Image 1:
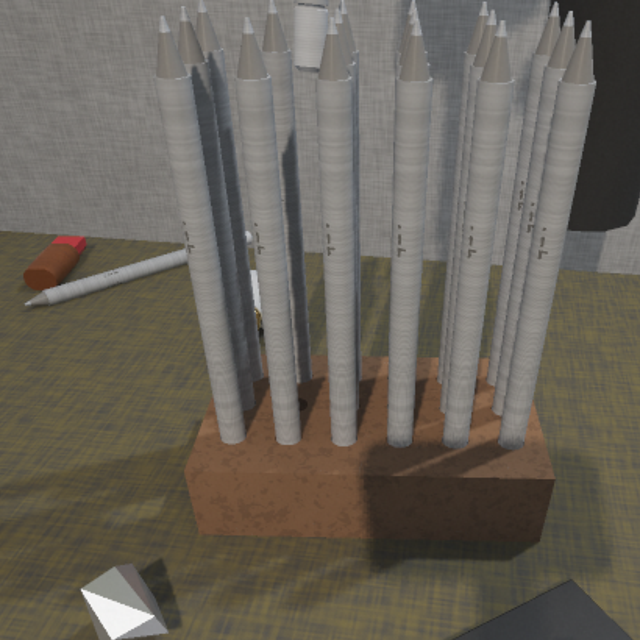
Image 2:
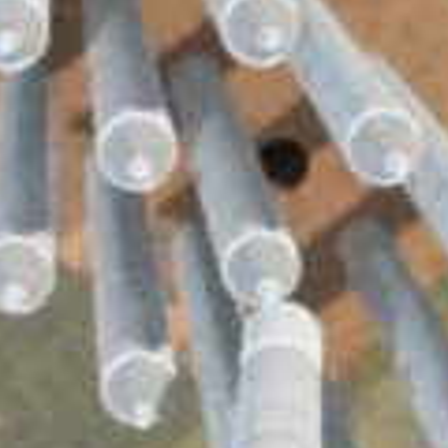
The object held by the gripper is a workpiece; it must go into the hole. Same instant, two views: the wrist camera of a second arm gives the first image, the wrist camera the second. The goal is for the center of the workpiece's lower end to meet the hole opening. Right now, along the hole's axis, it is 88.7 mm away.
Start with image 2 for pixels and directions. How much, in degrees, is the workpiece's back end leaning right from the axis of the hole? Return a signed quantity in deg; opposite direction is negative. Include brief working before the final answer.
Leading end at [282, 335]
20 mm back along its center line: [278, 411]
If it were straight, that would be at [306, 405]
The difference has a component of 27.9 px left
At about 11.57 px/mm, that's 27.9 / 11.57 = 2.4 mm
Its back end leans asin(2.4 / 20) = 7° that way, so its leading end points right
Final answer: -7
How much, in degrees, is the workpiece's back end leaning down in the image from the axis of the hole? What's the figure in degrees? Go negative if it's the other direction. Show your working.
Leading end at [282, 335]
20 mm back along its center line: [278, 411]
If it were straight, that would be at [306, 405]
The difference has a component of 6.4 px down in the image
At about 11.04 px/mm, that's 6.4 / 11.04 = 0.6 mm
Its back end leans asin(0.6 / 20) = 2° that way, so its leading end points up in the image
Final answer: +2
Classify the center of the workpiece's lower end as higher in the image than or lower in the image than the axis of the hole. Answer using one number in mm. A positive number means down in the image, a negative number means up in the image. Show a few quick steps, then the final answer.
Leading end at [282, 335], hole at [281, 166]
Gap along the axis ≈ 88.7 mm
Pushed straight in, it lands at [213, 137]
Its miss has a component of 29.6 px up in the image
Scale that way ≈ 7.27 px/mm
Offset = 29.6 / 7.27 = 4.1 mm
Final answer: -4.1
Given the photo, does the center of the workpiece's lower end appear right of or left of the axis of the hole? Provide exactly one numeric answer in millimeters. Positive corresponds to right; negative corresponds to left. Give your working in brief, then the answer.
Leading end at [282, 335], hole at [281, 166]
Gap along the axis ≈ 88.7 mm
Pushed straight in, it lands at [213, 137]
Its miss has a component of 68.2 px left
Scale that way ≈ 7.42 px/mm
Offset = 68.2 / 7.42 = 9.2 mm
Final answer: -9.2
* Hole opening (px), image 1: [295, 404]
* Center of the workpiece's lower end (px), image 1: [310, 71]
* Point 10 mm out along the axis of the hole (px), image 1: [292, 377]
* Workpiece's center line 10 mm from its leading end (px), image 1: [311, 16]
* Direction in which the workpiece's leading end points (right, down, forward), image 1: [-0.08, 0.82, 0.57]
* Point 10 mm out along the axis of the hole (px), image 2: [289, 183]
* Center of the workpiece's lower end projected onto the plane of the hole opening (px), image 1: [326, 398]
